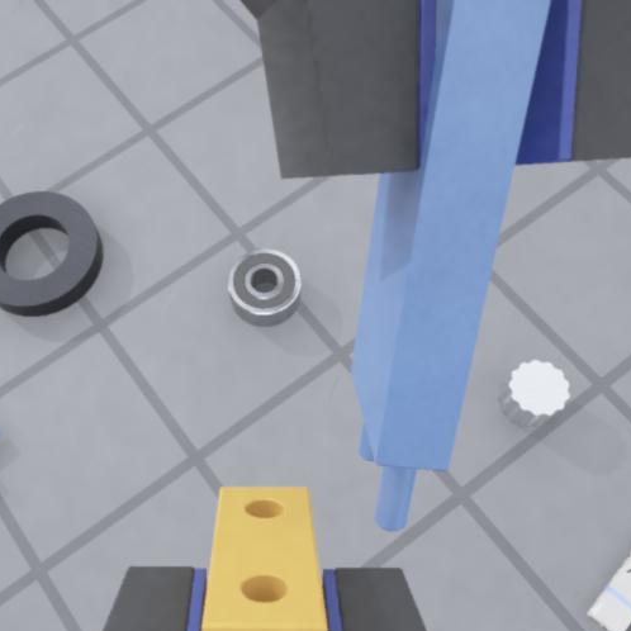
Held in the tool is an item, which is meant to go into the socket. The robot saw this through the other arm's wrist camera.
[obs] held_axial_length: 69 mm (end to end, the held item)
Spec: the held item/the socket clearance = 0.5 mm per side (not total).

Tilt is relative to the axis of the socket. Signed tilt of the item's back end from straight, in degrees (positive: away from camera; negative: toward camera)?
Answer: -3°

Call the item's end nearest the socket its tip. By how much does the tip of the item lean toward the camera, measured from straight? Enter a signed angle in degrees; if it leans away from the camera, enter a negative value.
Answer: -3°

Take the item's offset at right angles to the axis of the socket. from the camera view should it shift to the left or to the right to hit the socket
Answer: to the left

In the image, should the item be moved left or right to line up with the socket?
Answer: Left

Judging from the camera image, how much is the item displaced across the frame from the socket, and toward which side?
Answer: 14 mm toward the right

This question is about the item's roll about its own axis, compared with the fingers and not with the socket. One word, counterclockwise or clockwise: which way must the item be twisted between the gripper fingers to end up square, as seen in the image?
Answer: counterclockwise

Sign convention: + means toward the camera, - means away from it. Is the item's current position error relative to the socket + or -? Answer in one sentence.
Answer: The error is -.

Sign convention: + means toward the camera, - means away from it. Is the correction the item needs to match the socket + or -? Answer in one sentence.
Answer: The correction is +.

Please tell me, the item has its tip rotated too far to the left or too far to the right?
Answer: Too far to the left.
